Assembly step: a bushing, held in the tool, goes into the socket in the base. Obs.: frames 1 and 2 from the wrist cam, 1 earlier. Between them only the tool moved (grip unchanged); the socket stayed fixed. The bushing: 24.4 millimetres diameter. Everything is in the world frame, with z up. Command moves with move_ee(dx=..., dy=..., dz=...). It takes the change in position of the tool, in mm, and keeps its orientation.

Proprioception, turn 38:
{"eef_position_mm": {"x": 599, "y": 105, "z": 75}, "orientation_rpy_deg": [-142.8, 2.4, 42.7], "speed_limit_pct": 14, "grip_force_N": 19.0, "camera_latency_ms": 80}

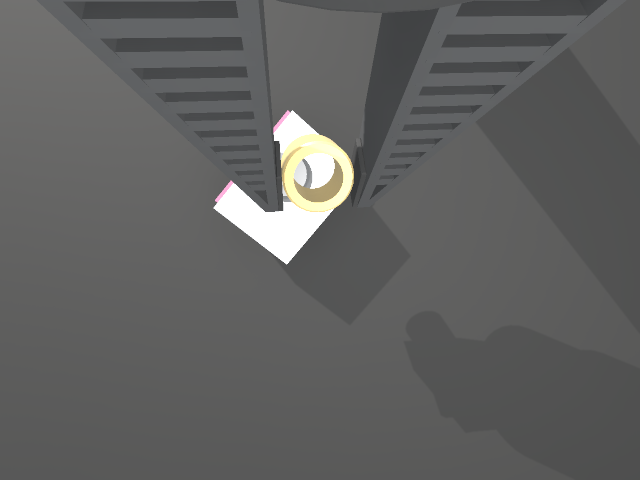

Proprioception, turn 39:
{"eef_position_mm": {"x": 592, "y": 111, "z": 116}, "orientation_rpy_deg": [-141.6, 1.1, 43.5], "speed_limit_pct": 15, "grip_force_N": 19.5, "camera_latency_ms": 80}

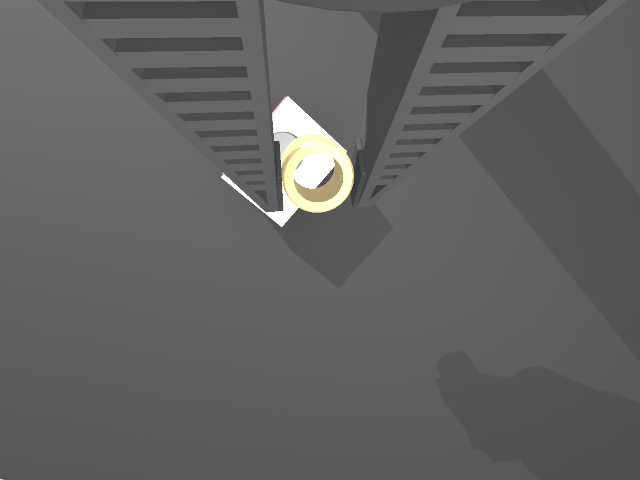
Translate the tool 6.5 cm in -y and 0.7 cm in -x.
move_ee(dx=-7, dy=-65, dz=0)

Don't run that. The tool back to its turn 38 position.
move_ee(dx=7, dy=-6, dz=-41)
